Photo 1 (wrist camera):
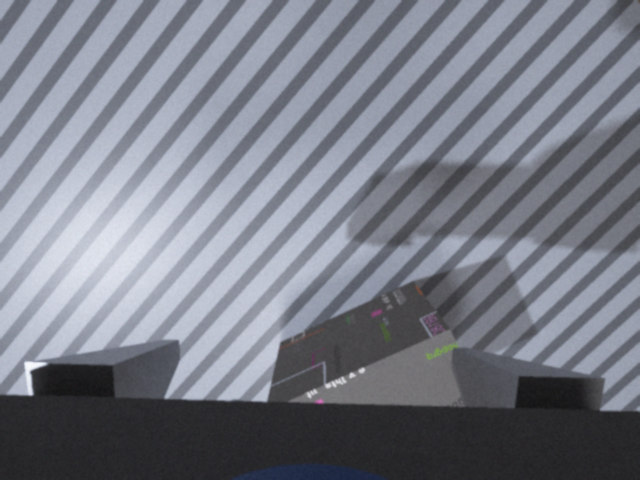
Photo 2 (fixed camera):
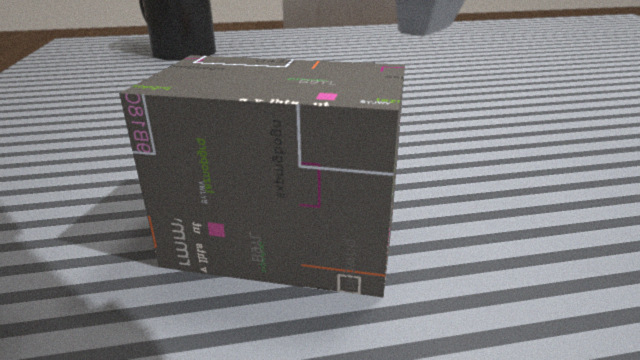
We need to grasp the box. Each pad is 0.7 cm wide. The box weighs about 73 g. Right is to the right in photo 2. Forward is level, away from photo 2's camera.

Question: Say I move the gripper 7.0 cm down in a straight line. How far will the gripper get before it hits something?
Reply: About 3.3 cm
